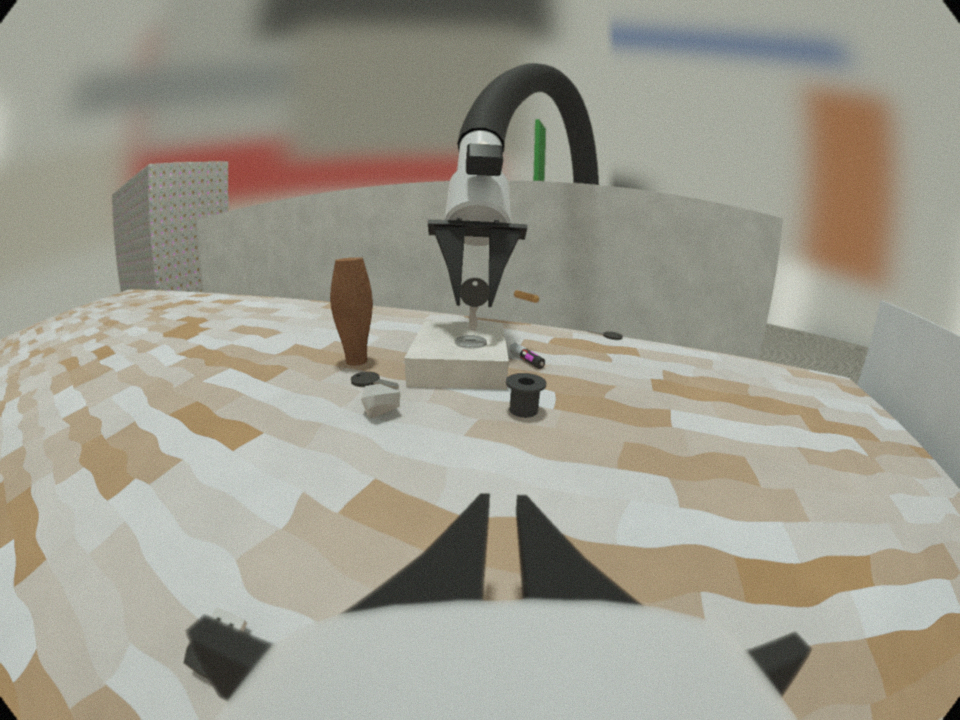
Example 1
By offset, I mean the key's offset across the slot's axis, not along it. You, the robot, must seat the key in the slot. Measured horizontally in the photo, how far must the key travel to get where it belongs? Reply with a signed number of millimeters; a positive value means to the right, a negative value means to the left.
-2.5 mm
